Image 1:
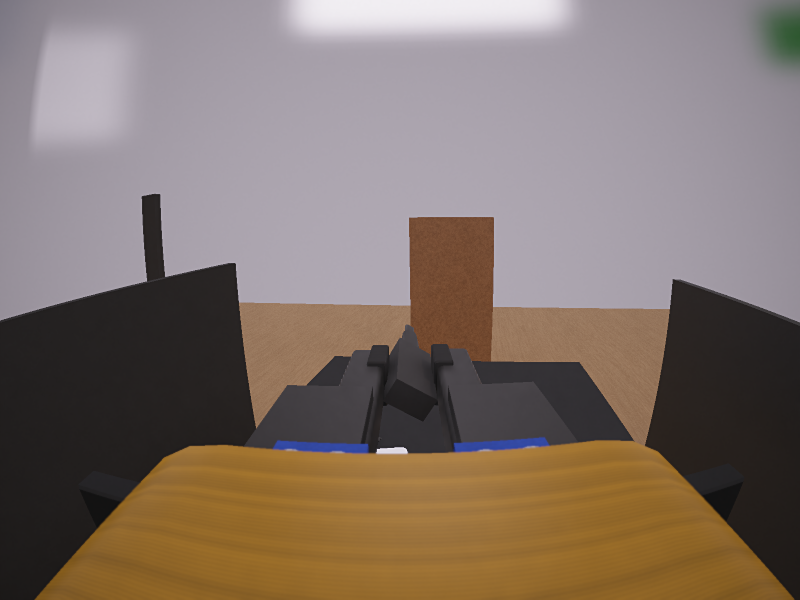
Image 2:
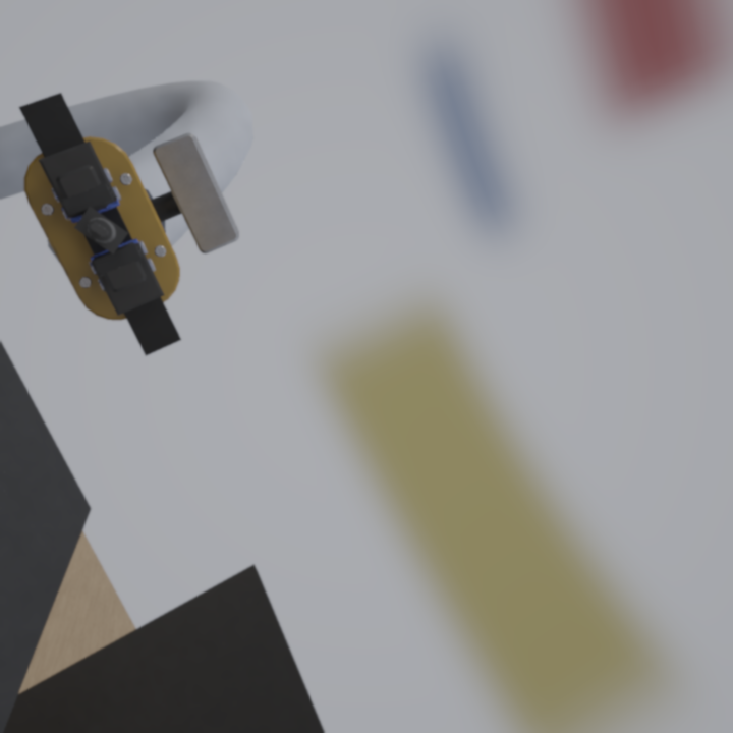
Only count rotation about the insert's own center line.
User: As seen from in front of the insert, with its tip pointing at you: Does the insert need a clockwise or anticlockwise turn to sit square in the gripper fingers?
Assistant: clockwise
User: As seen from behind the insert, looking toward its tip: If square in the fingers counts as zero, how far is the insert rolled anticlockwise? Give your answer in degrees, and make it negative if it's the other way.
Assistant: -31
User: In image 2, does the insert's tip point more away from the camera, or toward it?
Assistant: toward
